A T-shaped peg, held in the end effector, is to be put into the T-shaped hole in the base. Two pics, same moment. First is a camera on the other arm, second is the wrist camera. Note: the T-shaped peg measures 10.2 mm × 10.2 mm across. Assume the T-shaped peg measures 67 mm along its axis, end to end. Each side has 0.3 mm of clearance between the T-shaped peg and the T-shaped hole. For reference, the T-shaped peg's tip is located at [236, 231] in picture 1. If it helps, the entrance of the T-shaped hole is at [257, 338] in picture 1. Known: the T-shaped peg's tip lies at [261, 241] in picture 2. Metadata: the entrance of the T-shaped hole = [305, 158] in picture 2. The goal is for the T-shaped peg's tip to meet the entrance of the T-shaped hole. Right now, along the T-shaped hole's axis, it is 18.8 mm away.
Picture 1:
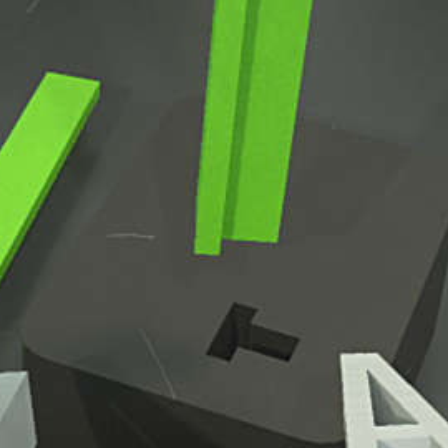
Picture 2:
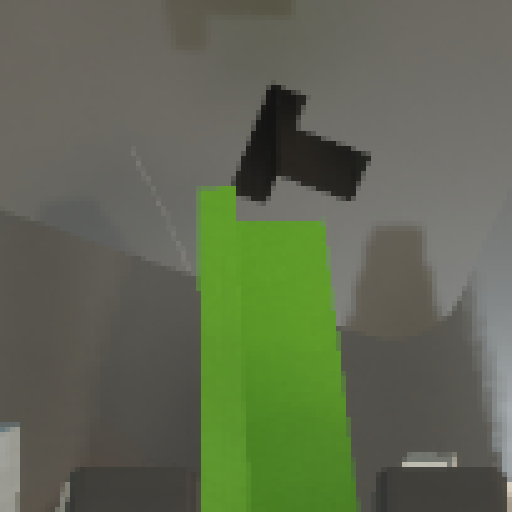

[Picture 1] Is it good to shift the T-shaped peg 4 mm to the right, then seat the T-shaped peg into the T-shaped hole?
Not yet. Swing the T-shaped peg's back end 2.2° to the left, pivoting on its leading end. Roll it 20.7° clockwise, as seen from its back end. Then make that move, and slide it straight in.
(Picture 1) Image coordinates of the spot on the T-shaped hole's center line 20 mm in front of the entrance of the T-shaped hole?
[266, 227]
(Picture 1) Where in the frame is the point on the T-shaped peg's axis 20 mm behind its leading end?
[250, 105]
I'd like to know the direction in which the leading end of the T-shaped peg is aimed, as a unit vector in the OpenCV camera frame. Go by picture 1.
[-0.12, 0.74, 0.67]
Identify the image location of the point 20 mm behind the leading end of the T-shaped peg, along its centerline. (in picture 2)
[269, 356]
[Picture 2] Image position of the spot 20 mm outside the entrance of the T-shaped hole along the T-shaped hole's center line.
[307, 251]
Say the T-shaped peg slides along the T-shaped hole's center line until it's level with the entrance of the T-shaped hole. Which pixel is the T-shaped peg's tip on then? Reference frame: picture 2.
[264, 154]
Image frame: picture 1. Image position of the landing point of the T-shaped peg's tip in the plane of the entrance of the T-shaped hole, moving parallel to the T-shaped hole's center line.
[229, 335]
